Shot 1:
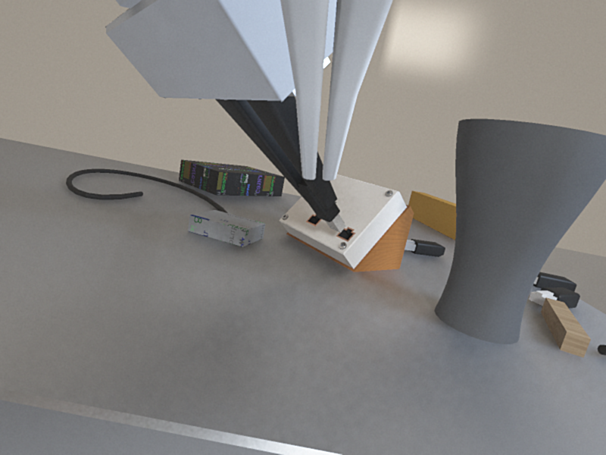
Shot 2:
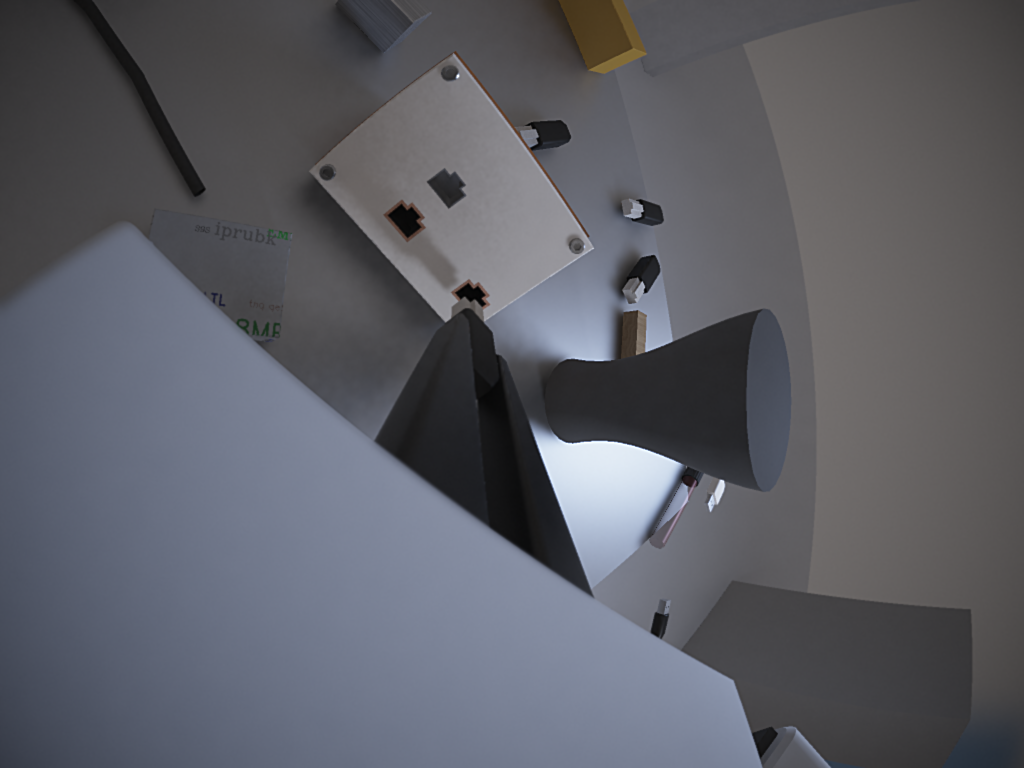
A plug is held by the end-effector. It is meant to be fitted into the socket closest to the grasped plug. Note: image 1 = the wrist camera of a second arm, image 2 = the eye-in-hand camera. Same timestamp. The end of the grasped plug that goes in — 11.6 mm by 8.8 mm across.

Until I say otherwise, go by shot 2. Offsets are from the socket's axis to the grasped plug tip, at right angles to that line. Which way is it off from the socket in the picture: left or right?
Left
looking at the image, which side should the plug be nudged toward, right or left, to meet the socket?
right
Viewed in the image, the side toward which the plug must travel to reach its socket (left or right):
Right
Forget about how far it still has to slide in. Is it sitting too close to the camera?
No
